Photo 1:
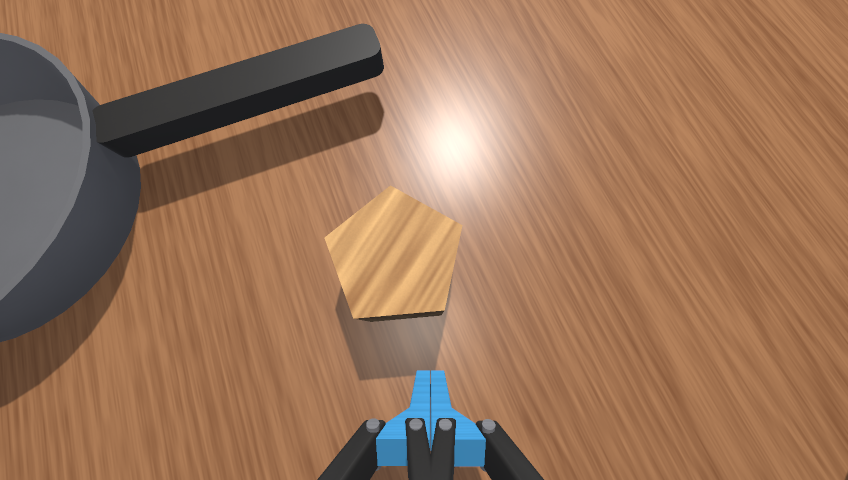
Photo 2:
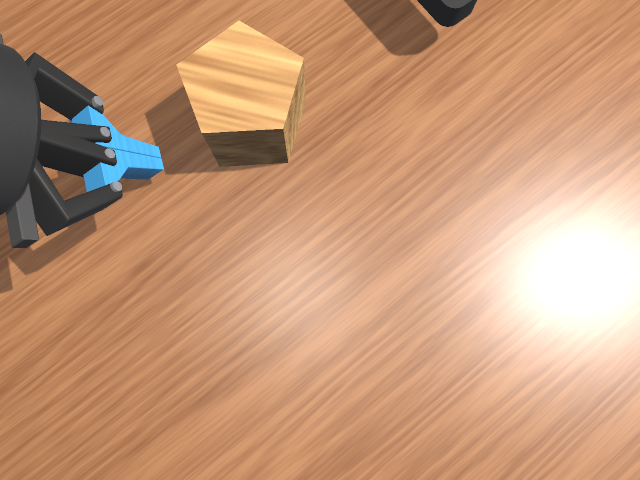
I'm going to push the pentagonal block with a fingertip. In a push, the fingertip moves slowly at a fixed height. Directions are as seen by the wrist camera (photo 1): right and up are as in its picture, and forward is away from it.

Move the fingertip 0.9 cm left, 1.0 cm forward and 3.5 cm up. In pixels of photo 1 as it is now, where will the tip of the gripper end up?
[411, 299]

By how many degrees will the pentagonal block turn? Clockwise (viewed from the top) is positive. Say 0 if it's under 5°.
0

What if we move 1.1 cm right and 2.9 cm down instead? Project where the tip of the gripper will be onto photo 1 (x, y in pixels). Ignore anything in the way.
[454, 448]

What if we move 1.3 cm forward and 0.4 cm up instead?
[429, 362]

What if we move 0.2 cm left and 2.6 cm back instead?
[426, 412]
